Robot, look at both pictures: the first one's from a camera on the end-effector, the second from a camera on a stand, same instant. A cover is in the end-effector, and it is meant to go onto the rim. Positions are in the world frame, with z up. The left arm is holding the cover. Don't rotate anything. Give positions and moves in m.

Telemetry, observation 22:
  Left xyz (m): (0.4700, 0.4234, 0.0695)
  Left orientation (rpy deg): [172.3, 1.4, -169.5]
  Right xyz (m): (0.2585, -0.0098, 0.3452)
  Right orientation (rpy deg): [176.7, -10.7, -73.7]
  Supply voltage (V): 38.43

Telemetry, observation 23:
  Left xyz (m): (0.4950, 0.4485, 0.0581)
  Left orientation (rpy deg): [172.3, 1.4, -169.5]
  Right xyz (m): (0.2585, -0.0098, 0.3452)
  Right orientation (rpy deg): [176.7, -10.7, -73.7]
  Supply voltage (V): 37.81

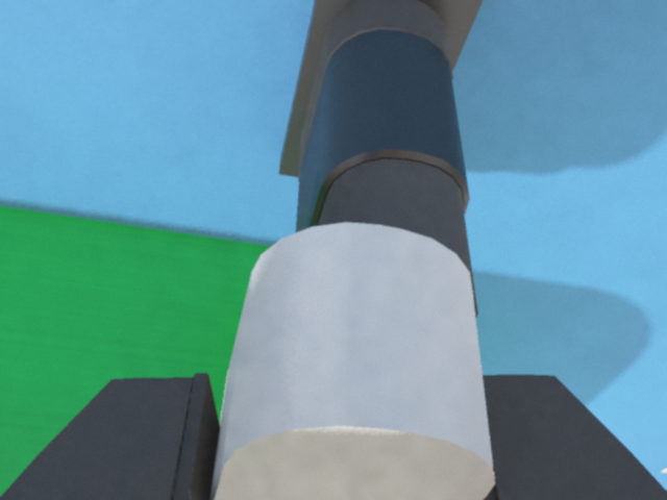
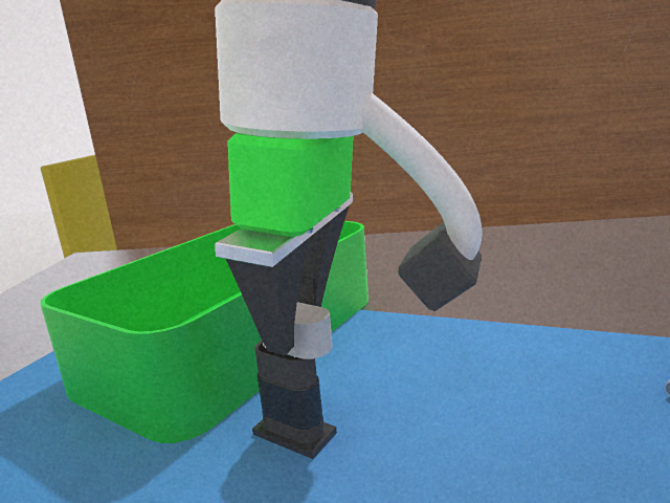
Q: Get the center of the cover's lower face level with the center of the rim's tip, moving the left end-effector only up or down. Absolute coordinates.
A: (0.4950, 0.4485, 0.0573)
